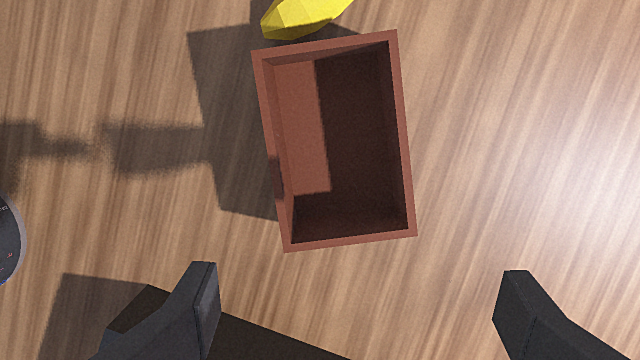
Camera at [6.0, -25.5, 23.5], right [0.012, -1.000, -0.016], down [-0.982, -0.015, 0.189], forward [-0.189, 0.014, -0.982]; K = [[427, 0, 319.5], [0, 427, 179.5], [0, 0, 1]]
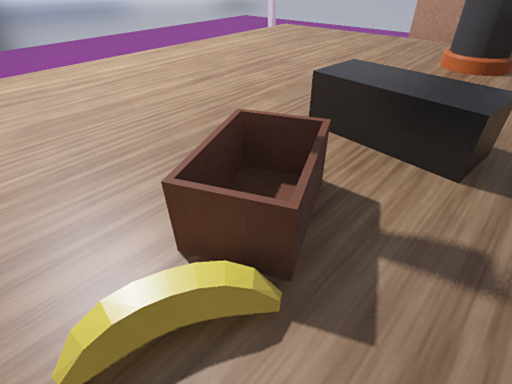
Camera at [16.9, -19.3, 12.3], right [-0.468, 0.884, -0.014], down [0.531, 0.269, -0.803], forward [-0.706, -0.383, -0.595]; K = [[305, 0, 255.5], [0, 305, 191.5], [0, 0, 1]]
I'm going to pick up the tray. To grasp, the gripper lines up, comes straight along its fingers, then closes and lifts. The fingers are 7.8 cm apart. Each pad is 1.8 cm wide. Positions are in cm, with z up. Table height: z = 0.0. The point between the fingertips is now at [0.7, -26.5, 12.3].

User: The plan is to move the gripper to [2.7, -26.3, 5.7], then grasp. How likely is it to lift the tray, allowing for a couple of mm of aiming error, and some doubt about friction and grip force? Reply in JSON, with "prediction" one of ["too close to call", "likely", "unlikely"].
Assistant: {"prediction": "unlikely"}
